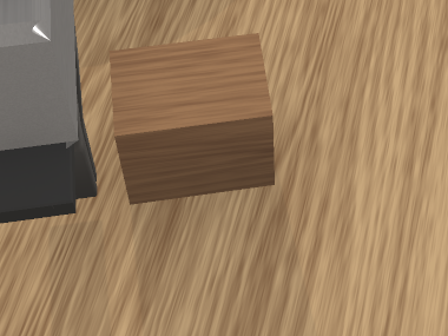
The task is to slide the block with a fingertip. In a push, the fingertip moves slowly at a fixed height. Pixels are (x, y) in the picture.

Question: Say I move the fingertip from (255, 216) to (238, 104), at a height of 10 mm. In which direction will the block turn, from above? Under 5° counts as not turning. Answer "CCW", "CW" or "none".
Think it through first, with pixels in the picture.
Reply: In the picture, it goes mostly up.
The center of mass is at (193, 119). Projected to the push's height, it's at (195, 136).
The push's line passes right of the center of mass.
Pushing up, right of the center of mass, turns it counterclockwise.
Answer: CCW
